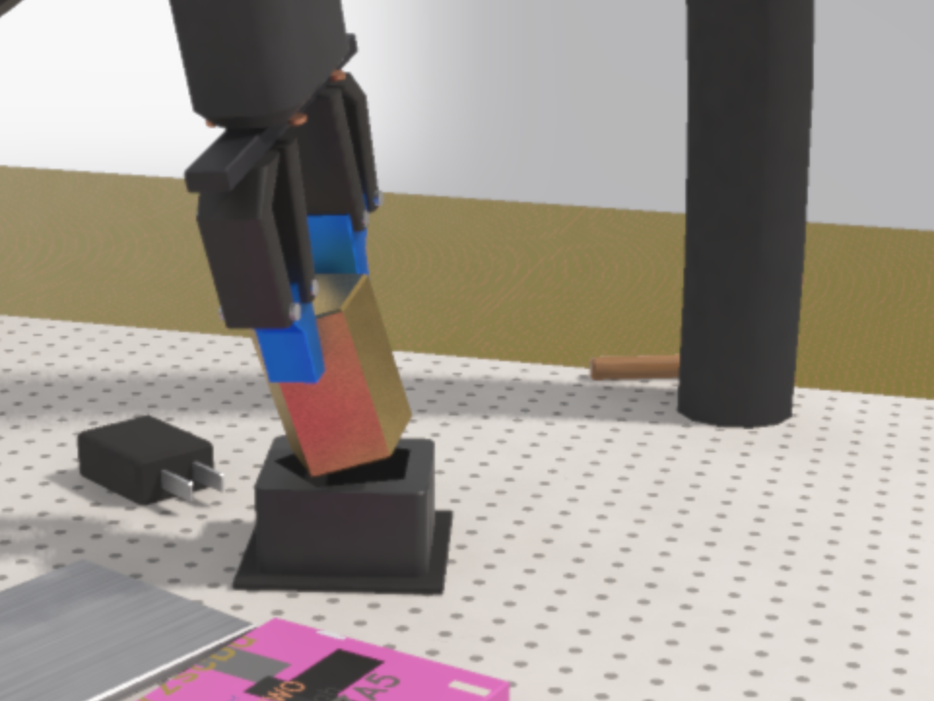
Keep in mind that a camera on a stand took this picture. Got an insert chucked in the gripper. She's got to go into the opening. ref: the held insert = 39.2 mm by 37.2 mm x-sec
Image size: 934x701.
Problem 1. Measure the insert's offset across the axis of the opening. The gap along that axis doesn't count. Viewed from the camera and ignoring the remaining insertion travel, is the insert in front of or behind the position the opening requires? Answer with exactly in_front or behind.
in_front
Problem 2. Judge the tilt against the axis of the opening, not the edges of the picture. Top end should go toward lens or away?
away
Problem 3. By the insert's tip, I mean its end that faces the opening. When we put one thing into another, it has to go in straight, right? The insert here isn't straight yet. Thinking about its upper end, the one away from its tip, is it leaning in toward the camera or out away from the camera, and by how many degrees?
In toward the camera, 6 degrees.
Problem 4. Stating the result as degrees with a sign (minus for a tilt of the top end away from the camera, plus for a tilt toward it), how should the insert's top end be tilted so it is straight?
-6°
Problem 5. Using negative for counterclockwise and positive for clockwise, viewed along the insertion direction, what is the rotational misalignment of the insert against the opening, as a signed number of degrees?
+14°
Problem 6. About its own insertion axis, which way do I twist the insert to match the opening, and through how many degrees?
Counterclockwise, through 14 degrees.
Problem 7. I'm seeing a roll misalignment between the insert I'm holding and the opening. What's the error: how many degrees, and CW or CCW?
14° CW
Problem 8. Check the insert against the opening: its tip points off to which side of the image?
Right
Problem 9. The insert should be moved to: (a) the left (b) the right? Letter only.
a
